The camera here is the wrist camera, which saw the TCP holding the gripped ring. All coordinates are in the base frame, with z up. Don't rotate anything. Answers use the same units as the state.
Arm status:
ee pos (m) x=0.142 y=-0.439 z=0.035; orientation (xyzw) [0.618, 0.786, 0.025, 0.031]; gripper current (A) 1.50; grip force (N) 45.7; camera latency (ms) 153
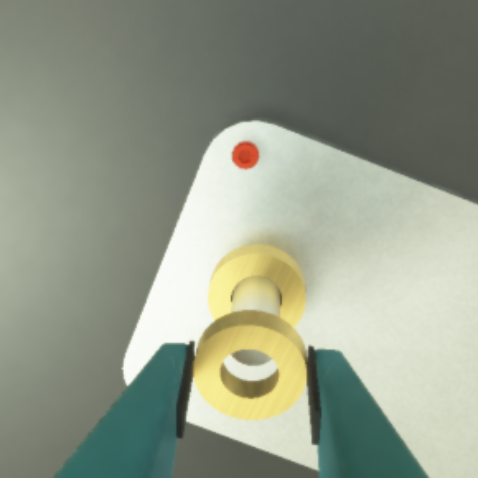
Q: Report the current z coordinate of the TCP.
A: 0.035 m

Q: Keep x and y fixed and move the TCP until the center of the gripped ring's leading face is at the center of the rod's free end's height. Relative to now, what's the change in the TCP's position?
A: x=0.000 y=0.000 z=-0.003

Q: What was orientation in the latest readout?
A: [0.618, 0.786, 0.025, 0.031]
